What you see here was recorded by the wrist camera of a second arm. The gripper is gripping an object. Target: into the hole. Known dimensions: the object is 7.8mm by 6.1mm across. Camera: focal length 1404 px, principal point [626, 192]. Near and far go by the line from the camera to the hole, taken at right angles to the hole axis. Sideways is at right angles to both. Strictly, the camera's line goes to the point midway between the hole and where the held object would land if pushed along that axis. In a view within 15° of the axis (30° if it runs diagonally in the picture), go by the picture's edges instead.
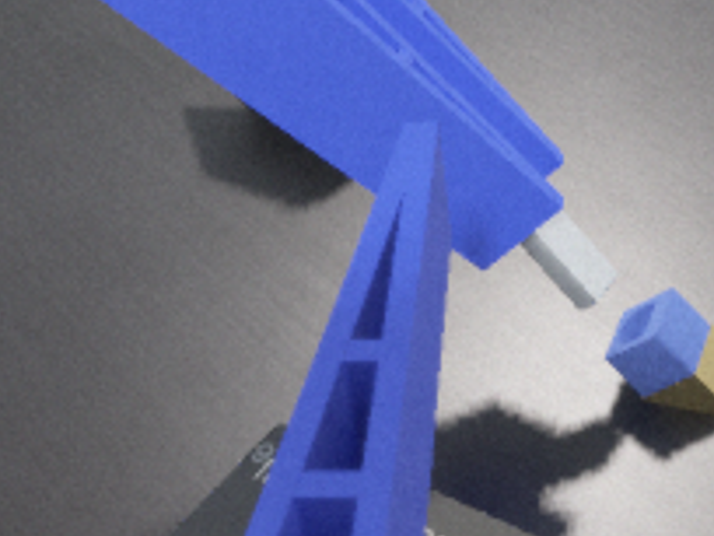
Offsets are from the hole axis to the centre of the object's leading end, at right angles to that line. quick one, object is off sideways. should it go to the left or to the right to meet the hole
to the right
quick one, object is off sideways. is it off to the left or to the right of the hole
to the left
